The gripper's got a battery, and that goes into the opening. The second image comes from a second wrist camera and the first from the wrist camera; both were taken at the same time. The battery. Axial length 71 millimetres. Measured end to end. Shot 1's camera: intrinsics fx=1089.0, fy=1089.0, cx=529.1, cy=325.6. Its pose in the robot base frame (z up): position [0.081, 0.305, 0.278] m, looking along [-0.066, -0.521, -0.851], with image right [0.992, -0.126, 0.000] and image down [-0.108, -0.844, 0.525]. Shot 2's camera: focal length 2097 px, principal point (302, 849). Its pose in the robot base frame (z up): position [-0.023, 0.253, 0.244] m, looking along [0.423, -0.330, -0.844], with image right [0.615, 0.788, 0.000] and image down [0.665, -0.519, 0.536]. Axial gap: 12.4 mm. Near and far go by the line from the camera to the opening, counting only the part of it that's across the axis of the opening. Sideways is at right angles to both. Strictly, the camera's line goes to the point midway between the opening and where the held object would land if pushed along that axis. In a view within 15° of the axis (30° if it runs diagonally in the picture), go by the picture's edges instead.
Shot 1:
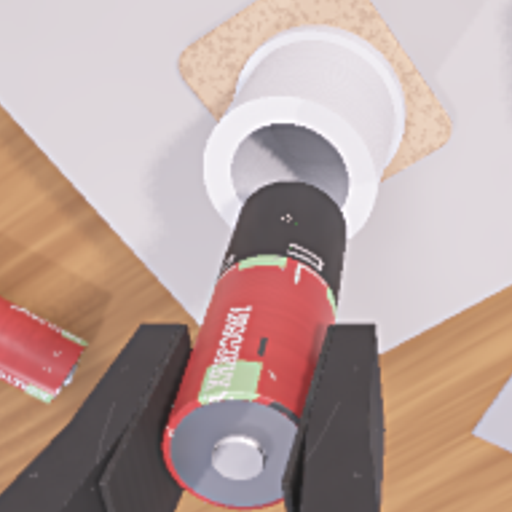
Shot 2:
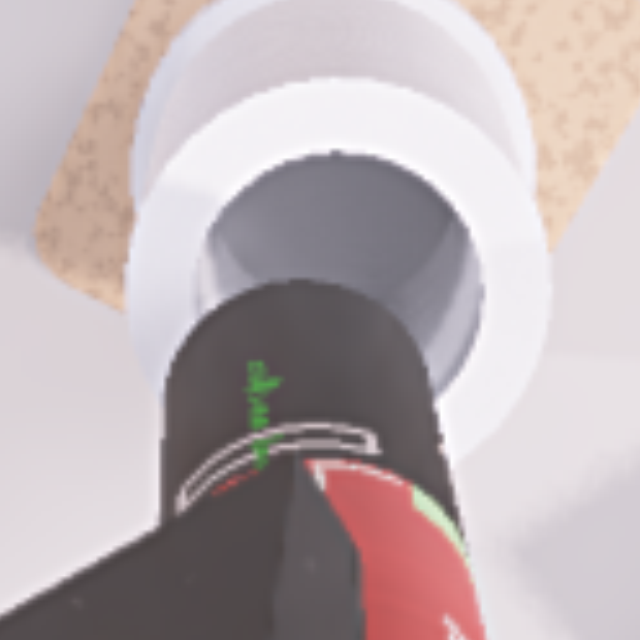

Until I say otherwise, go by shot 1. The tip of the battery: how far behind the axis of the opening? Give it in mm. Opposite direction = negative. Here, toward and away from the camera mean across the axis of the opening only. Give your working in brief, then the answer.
Shot 1: tip at (292, 229), opening at (290, 178)
Shot 2: tip at (297, 408), opening at (338, 299)
Let g be the gap along the axis, d the offset away from shot 1's camera, and s the offset to the right in shot 1
s ≈ 4.3 mm
In shot 1 it looks 8.7 mm out along the axis: 0.45 g + 0.89 d - 0.02 s = 8.7
In shot 2 it looks -3.5 mm across the axis (right is positive): -1.0 d + 0.01 s = -3.5
Solving: g = 12.5 mm, d = 3.5 mm
=> 3.5
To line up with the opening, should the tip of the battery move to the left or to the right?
left
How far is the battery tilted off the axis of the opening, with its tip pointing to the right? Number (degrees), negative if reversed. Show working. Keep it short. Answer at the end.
Tip at (292, 229)
50 mm back along its center line: (258, 374)
If it were straight, that would be at (233, 374)
The difference has a component of 23.1 px to the right
At about 6.61 px/mm, that's 23.1 / 6.61 = 3.5 mm
Its tail end leans asin(3.5 / 50) = 4° that way, so its tip points to the left
=> -4
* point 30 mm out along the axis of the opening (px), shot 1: (258, 248)
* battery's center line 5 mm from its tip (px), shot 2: (300, 436)
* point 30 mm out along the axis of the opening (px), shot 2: (344, 436)
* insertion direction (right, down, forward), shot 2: [0.00, -0.54, 0.84]
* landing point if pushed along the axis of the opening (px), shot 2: (298, 354)
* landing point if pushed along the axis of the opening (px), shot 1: (304, 202)
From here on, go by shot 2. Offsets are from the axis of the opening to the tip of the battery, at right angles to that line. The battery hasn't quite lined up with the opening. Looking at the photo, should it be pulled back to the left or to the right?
It should be pulled back to the right.
